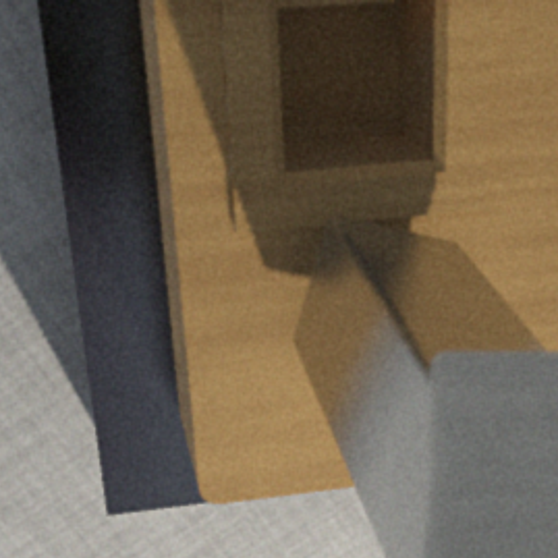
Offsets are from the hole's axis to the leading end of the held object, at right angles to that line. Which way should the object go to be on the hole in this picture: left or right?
left
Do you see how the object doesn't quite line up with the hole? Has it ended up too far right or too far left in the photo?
It's ended up too far right.
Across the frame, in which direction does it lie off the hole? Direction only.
right
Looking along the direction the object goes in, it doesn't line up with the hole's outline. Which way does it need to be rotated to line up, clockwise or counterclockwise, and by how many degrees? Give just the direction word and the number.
counterclockwise 18
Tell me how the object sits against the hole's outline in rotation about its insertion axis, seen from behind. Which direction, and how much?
Clockwise, 18 degrees
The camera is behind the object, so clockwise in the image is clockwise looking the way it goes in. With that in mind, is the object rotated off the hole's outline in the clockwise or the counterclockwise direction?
It's rotated off in the clockwise direction.
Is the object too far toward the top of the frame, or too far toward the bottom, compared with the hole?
Too far toward the bottom
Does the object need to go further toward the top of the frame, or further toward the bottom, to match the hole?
Further toward the top
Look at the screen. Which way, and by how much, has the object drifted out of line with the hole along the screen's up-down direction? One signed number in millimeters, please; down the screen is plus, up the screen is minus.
+27 mm
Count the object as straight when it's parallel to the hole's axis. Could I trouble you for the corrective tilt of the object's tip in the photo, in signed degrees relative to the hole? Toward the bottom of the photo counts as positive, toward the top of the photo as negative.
+2°
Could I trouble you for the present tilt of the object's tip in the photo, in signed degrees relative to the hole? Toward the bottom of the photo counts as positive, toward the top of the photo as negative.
-2°
